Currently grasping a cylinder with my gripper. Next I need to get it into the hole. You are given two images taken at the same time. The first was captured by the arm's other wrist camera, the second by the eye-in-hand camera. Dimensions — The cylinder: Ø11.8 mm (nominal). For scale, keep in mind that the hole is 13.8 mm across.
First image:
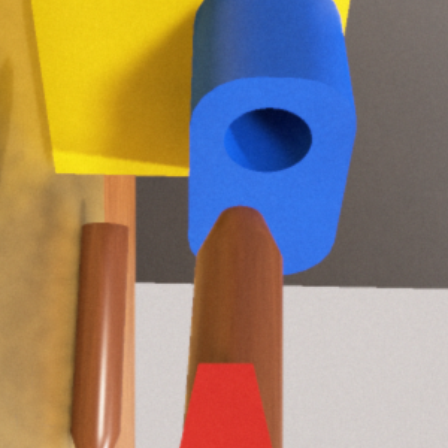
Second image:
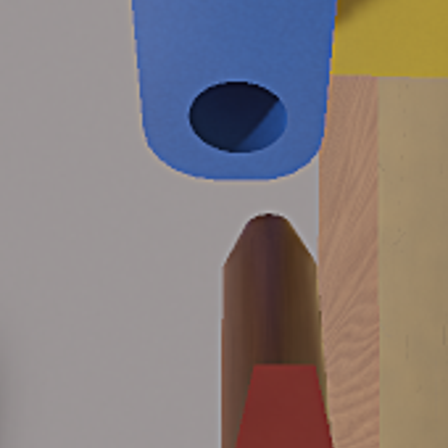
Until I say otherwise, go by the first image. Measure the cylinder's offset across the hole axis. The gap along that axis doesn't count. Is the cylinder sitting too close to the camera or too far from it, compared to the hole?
Too close
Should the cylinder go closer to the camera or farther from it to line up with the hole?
Farther
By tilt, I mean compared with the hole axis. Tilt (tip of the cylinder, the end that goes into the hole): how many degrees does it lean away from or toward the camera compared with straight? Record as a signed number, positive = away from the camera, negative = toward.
-3°
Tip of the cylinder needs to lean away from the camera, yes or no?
Yes
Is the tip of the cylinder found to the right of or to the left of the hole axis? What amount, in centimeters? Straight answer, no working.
Left, 0.44 cm
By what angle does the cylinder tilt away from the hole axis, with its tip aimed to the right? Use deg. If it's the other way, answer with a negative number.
3
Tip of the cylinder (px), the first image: (241, 220)
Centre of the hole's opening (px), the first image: (268, 141)
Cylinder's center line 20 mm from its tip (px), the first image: (236, 345)
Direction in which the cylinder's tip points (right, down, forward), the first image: [0.04, -0.77, 0.63]
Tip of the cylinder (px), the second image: (268, 231)
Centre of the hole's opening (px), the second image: (238, 118)
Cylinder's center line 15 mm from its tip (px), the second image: (271, 323)
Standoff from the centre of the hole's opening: 1.86 cm
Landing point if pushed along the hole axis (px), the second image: (270, 130)
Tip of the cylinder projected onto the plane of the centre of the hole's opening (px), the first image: (239, 129)
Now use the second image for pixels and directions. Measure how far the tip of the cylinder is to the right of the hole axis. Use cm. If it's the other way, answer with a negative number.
0.46
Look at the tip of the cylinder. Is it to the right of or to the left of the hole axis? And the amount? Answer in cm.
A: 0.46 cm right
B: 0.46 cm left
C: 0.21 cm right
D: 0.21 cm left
A
